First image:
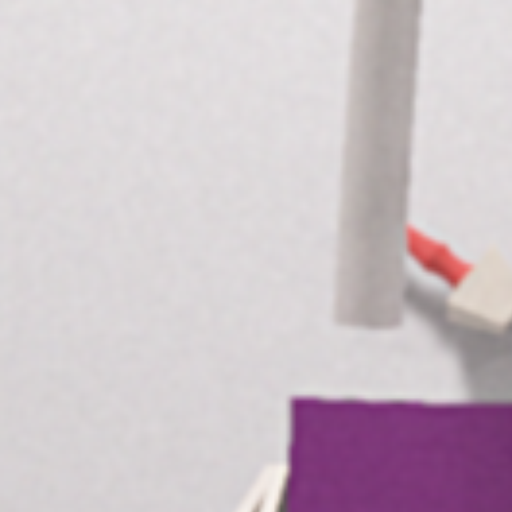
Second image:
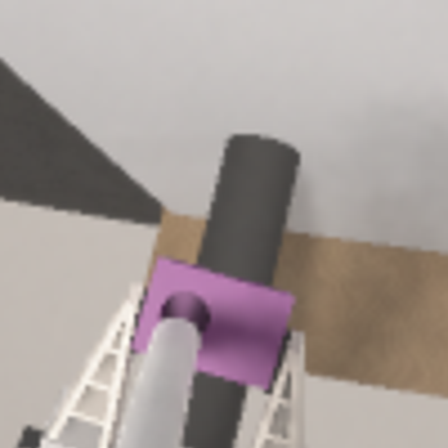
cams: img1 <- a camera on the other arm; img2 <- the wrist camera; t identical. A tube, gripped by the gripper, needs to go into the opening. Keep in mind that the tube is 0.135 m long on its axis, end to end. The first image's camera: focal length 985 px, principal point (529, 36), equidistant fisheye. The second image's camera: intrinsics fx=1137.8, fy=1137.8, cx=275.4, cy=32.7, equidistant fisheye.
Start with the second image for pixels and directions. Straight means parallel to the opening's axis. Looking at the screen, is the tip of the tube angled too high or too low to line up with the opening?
Too high

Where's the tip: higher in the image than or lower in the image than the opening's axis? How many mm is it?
lower, 5.0 mm

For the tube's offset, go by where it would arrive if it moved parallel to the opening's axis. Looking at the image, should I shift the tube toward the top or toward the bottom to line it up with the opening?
Shift it toward the top of the image.
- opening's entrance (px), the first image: (370, 399)
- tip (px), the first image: (366, 323)
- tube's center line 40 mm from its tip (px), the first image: (383, 63)
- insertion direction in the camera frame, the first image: [0.00, 0.94, -0.35]
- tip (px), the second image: (175, 340)
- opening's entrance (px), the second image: (184, 316)
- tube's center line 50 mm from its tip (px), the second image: (157, 411)
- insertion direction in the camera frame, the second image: [-0.02, 0.20, 0.98]
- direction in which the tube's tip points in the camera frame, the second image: [-0.02, 0.00, 1.00]
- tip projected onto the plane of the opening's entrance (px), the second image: (179, 336)
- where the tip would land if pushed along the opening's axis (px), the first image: (365, 399)

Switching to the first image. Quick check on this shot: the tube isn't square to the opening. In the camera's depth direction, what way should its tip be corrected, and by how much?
Toward the camera, 12°

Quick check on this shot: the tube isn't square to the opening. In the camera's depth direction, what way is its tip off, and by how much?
Away from the camera, 12°
